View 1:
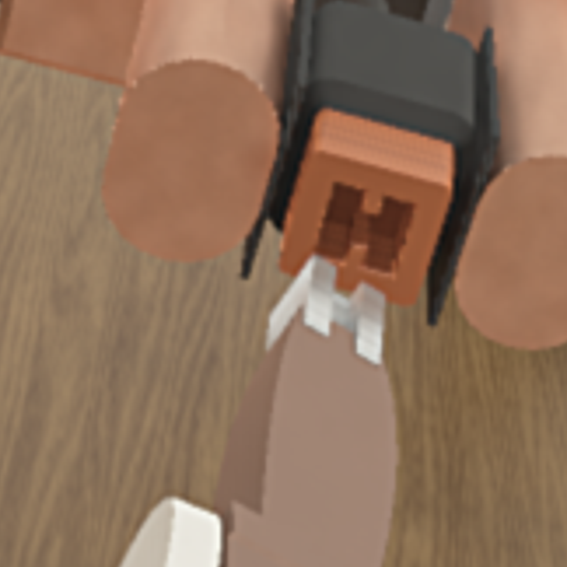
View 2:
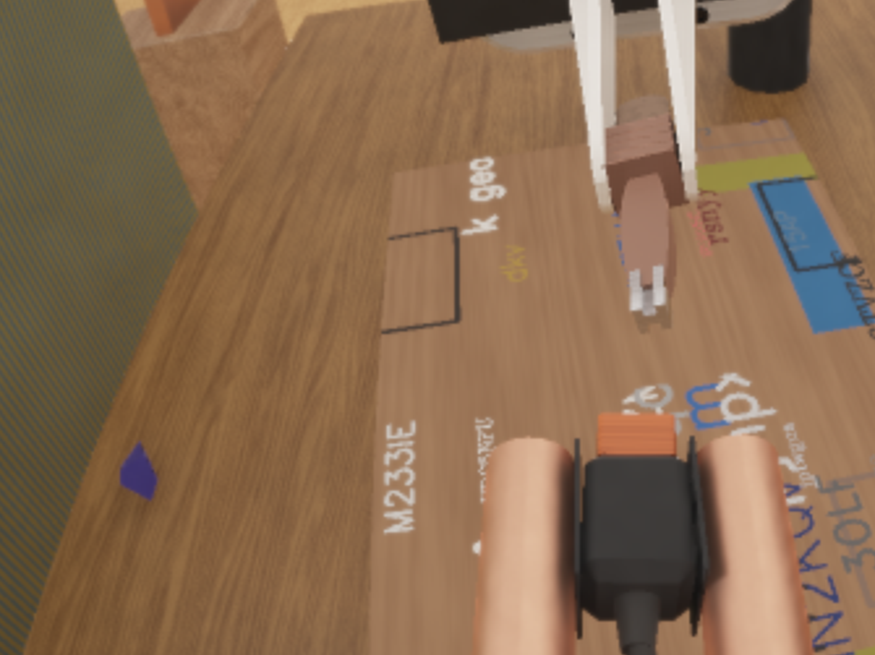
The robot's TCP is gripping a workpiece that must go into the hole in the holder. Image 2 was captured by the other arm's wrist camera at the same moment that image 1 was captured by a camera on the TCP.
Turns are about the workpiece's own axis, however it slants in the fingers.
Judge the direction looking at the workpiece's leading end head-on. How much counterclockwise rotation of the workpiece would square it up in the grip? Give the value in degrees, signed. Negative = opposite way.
-7

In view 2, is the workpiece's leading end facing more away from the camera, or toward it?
Toward
